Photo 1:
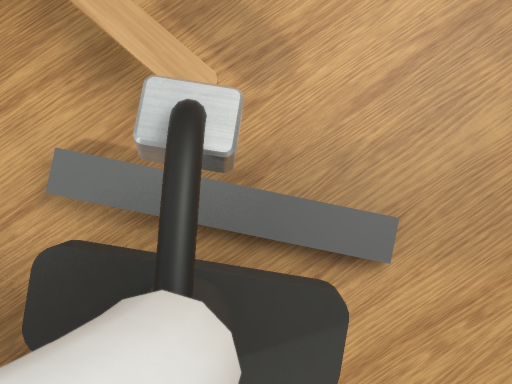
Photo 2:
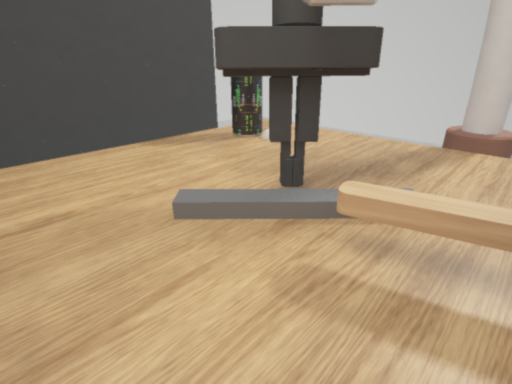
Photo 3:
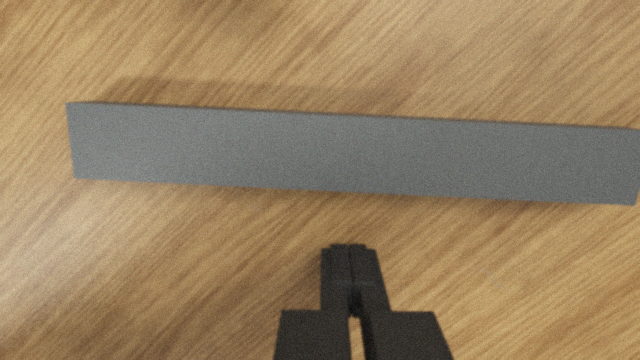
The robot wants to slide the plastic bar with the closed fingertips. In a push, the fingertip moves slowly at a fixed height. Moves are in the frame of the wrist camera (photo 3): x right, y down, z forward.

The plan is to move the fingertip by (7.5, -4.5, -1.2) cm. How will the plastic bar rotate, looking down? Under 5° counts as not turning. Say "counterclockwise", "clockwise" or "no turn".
counterclockwise

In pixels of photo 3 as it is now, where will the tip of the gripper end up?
(551, 147)

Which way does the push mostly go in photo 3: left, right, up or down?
right

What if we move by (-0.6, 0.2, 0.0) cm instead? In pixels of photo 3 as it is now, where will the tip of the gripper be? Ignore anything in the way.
(333, 263)

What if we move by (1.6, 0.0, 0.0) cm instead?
(386, 259)

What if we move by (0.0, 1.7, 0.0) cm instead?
(346, 300)
